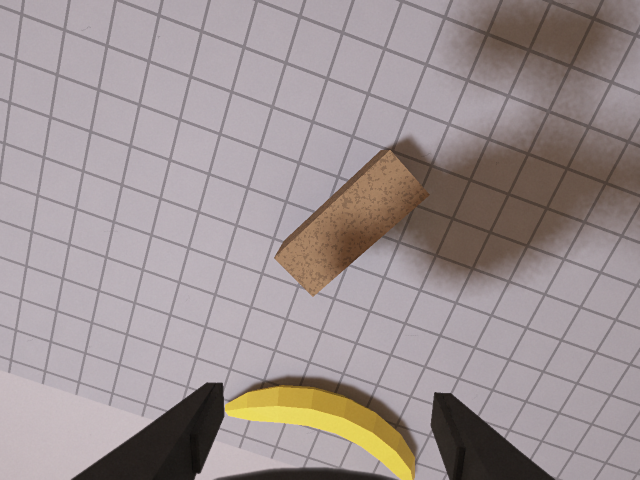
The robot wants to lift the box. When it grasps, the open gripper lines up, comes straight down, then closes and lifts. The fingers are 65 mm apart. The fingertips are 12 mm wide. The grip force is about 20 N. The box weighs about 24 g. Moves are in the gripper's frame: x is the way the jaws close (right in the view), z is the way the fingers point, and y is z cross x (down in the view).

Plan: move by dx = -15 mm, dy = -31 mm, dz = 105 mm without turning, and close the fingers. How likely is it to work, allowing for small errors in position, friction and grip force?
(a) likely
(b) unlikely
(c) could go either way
b

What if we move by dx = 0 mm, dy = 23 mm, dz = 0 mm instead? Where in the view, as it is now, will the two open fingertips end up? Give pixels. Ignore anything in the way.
[227, 458] and [425, 469]

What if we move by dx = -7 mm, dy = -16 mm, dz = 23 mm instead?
[223, 318] and [400, 325]

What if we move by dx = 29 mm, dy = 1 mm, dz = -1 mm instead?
[315, 406] and [527, 416]

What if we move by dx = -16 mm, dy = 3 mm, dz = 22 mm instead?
[200, 363] and [372, 371]

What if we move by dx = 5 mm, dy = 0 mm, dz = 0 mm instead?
[240, 399] and [448, 409]

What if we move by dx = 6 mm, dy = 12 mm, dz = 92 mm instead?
[283, 311] and [398, 316]

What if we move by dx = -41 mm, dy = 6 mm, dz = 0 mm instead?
[100, 410] and [300, 419]
